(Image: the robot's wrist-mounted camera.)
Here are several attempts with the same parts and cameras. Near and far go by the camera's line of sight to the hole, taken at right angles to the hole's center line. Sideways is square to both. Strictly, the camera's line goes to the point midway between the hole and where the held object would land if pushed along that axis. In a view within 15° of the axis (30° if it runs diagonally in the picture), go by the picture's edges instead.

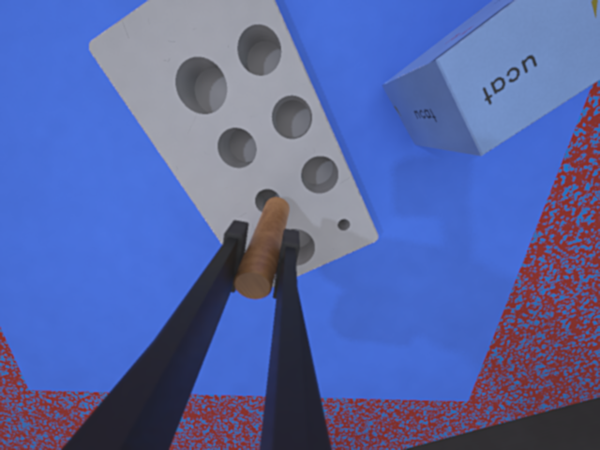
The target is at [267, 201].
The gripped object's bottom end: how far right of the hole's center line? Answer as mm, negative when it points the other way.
6.4
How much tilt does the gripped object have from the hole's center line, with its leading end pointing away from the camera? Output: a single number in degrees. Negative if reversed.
-9.7
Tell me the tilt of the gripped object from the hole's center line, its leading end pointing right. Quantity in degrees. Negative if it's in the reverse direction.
1.0
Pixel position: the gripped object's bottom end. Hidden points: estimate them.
[277, 207]
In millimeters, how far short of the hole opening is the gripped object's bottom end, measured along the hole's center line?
8.9 mm

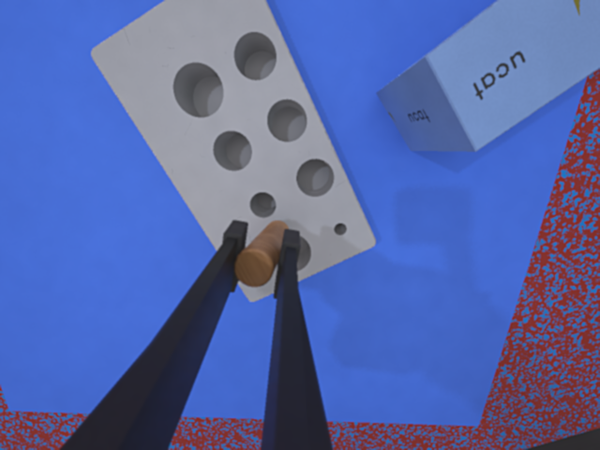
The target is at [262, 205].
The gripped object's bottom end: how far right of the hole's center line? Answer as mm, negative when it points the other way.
13.9
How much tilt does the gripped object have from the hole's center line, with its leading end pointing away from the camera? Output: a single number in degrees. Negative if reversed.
4.3
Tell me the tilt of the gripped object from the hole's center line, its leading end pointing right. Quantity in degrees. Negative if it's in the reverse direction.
5.1
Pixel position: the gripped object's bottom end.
[277, 231]
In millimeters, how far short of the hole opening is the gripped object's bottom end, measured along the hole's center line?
Hard to tell from nearly end-on: roughly 0 to 8 mm. A look from the side would help.

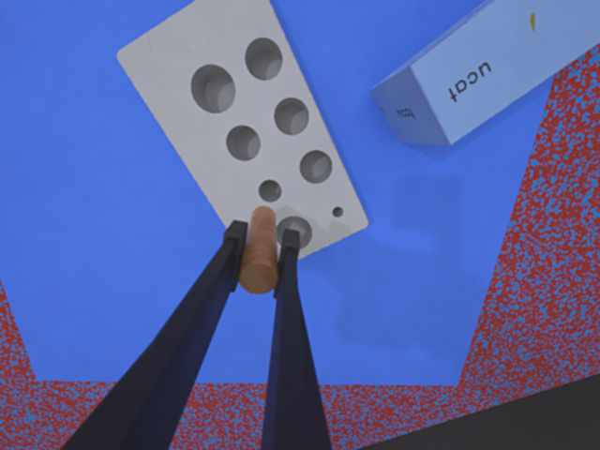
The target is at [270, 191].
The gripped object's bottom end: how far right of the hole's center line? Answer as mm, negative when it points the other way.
-1.4
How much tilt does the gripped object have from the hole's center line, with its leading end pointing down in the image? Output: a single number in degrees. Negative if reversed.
-3.1
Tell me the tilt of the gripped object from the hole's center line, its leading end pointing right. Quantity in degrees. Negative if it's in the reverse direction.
-4.4
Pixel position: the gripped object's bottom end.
[263, 217]
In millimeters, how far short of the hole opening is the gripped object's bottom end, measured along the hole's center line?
Hard to tell from nearly end-on: roughly 14 to 32 mm. A look from the side would help.

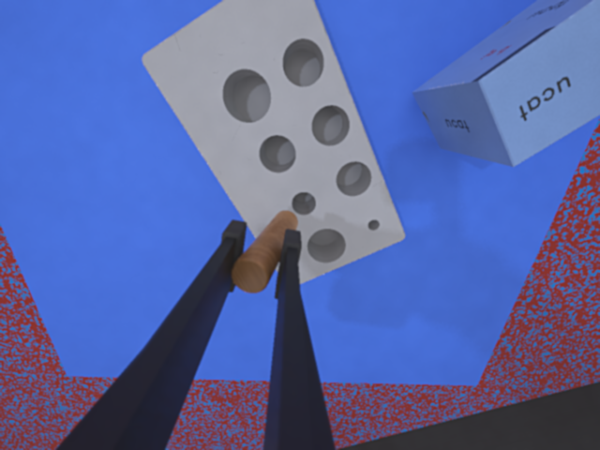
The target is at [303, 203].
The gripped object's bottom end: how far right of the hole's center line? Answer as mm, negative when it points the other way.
-10.2
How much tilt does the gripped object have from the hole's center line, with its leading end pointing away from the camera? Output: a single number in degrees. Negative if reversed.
4.2
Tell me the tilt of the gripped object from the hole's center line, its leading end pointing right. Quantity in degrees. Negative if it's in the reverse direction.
9.6
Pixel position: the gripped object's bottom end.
[286, 221]
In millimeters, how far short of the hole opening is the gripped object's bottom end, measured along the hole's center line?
18.5 mm

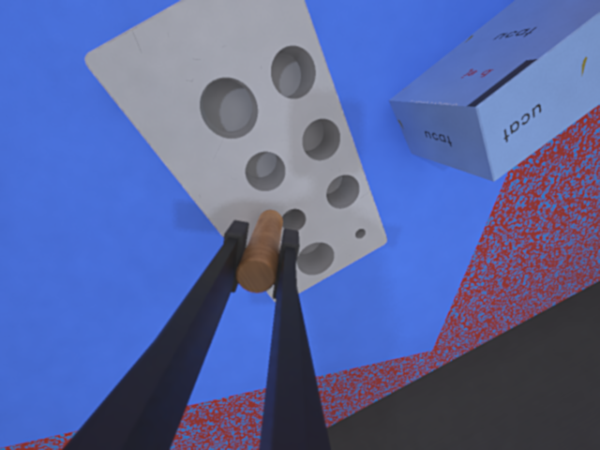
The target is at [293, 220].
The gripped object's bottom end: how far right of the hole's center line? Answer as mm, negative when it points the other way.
-12.2
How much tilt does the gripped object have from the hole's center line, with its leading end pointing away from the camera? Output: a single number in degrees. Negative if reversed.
13.3
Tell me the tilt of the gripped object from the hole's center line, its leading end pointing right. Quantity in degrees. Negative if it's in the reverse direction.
9.6
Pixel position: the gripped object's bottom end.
[270, 221]
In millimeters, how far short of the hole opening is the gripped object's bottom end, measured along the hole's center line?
1.9 mm

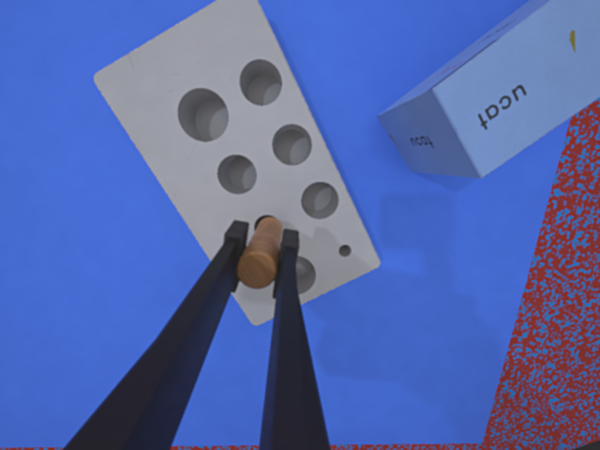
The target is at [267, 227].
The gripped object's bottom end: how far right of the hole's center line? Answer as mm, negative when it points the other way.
1.7
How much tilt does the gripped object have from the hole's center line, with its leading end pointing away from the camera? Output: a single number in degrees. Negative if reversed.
1.1
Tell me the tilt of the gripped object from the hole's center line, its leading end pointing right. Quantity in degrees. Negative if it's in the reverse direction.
0.7
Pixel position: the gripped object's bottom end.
[270, 228]
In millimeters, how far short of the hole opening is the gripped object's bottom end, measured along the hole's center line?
0.3 mm
